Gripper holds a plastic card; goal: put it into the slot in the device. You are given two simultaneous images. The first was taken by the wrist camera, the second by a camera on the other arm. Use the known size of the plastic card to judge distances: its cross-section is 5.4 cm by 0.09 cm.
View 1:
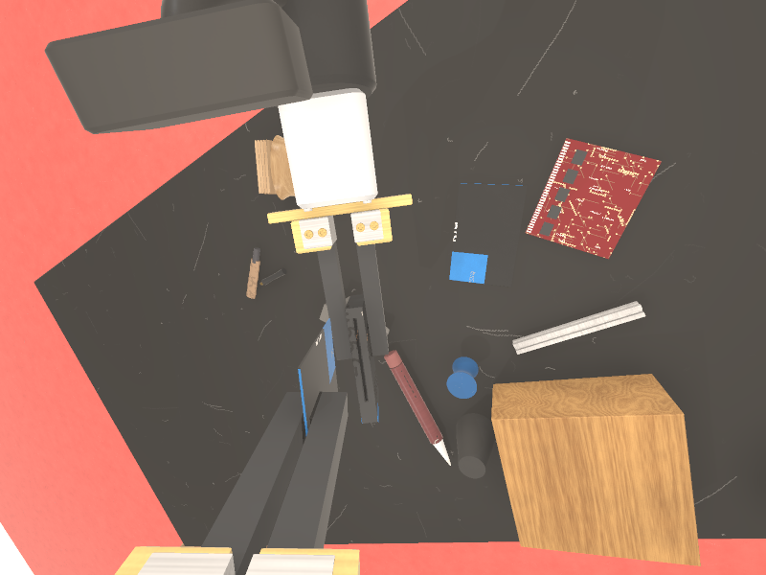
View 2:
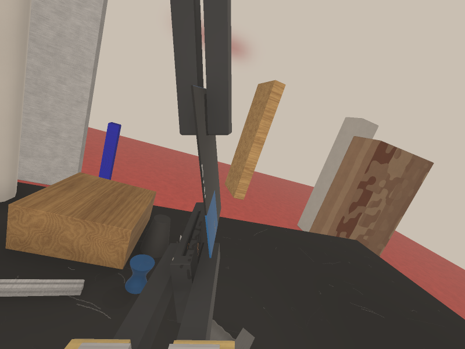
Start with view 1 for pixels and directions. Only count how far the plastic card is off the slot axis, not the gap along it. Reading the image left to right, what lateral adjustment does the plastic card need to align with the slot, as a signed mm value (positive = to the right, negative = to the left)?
+16.2 mm
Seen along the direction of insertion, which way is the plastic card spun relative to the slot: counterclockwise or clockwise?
It's spun clockwise.
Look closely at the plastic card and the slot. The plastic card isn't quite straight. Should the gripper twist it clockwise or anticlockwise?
anticlockwise
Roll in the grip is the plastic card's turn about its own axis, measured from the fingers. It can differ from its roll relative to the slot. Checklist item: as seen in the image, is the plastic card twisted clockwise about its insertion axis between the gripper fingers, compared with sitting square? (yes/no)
No
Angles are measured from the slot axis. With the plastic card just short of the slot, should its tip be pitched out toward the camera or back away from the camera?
Out toward the camera
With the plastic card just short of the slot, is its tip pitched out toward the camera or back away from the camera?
Back away from the camera
